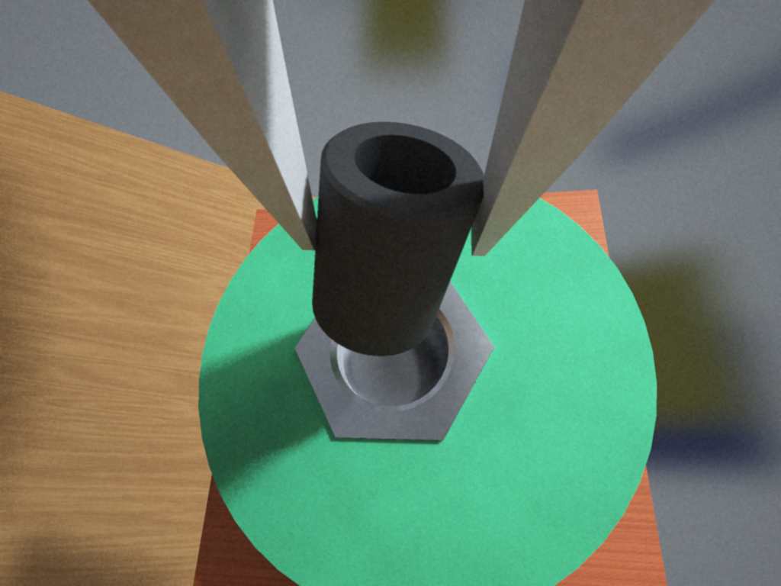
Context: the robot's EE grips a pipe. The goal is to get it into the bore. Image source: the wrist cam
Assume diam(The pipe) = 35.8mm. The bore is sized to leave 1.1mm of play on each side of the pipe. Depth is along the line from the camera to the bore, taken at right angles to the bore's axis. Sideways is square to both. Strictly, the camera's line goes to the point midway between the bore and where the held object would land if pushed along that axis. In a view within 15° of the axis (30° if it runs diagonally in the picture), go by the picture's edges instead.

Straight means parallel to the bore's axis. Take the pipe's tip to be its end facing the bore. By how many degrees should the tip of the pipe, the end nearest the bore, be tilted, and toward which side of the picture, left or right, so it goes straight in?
24° to the right
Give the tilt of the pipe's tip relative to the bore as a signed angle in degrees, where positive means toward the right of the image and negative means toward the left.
-24°
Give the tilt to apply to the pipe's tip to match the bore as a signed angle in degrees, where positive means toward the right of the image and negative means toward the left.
+24°
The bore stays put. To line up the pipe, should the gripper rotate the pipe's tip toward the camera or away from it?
Rotate the tip 10° away from the camera.
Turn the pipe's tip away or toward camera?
away
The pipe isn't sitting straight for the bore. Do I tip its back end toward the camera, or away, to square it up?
Toward
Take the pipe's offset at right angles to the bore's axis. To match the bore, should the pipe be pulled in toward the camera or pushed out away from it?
Pulled in
